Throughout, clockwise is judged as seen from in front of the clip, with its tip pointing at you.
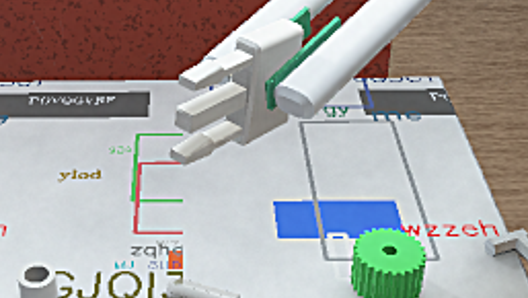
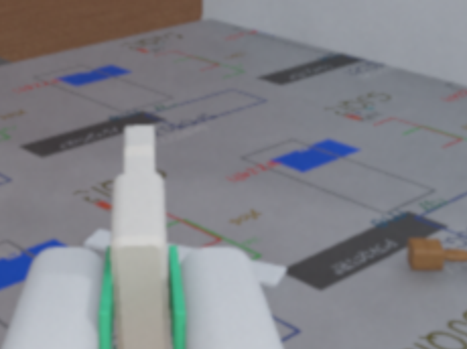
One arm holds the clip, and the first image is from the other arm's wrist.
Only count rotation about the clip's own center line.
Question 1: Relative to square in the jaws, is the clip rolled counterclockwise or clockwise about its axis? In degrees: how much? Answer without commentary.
Clockwise, 3°
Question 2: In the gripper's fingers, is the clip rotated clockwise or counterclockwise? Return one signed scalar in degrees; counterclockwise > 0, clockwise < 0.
-3
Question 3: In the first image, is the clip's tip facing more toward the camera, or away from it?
Toward
